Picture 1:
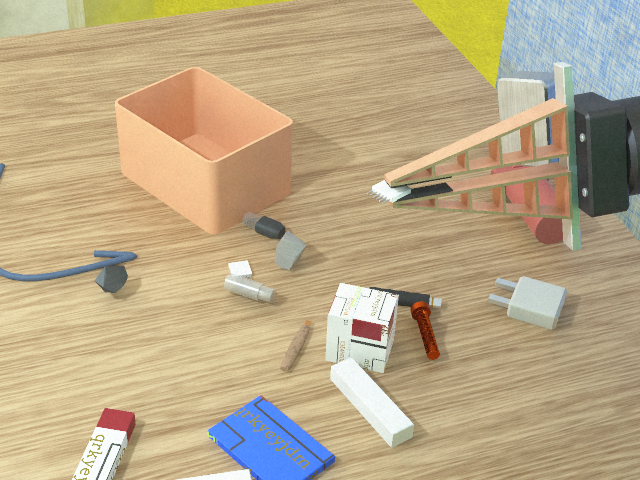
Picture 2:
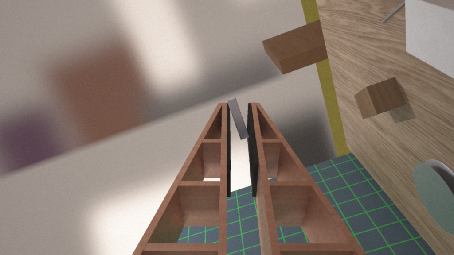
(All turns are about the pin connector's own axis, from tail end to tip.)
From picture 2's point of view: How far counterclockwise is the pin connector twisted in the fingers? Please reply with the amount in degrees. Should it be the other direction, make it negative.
19
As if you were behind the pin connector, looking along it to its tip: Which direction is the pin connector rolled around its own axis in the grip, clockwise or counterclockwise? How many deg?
Counterclockwise, 19 deg
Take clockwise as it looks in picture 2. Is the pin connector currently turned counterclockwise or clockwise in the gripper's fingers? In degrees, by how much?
Counterclockwise, 19 deg
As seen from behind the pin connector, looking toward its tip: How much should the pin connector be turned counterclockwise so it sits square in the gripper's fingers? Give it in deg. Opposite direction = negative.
-19
